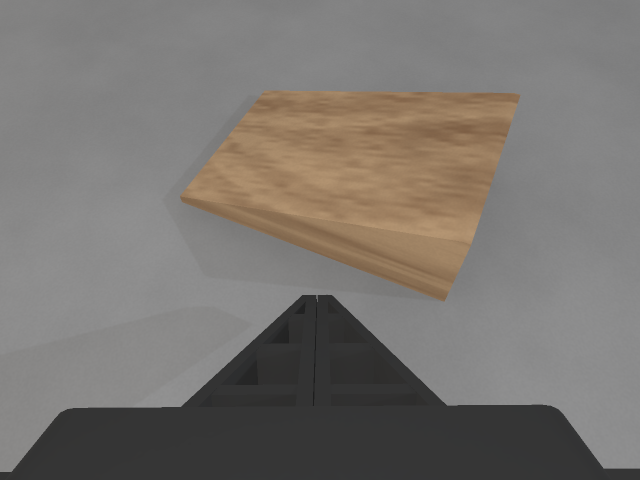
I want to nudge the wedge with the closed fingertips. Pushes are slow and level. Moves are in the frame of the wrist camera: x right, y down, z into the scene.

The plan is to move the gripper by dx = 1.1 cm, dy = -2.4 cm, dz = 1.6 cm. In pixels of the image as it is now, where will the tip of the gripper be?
[355, 216]

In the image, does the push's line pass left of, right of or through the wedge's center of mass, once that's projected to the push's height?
Through it

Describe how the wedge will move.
It slides along with almost no turn.
